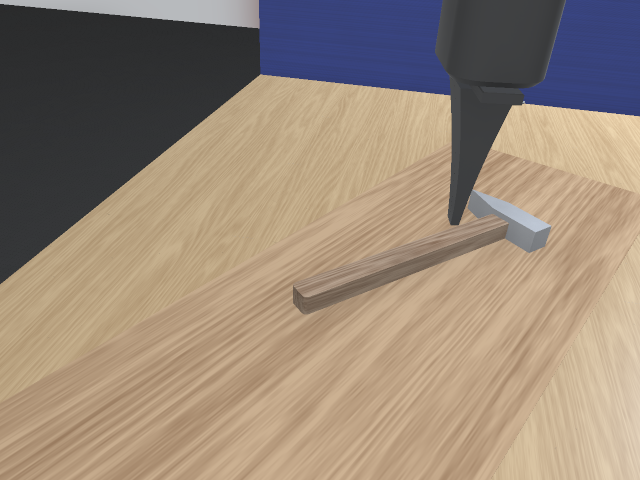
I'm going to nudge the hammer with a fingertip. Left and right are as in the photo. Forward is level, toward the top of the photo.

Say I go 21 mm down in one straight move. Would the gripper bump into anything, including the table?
No
